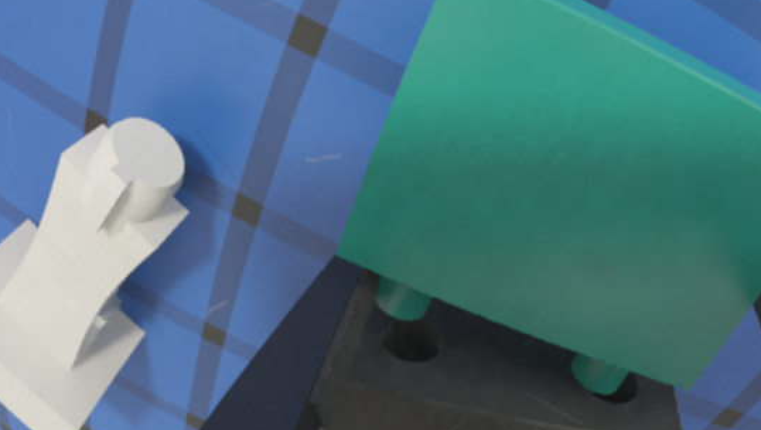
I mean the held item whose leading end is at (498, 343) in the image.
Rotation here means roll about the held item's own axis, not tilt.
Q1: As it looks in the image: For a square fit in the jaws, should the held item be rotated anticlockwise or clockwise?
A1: clockwise

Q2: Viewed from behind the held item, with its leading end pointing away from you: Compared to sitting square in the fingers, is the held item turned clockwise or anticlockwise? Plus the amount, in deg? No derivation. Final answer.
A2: anticlockwise, 2°

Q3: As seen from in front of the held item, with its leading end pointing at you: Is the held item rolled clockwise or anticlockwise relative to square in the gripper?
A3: clockwise

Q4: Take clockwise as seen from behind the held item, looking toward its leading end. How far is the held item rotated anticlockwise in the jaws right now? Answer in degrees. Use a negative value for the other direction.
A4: 2
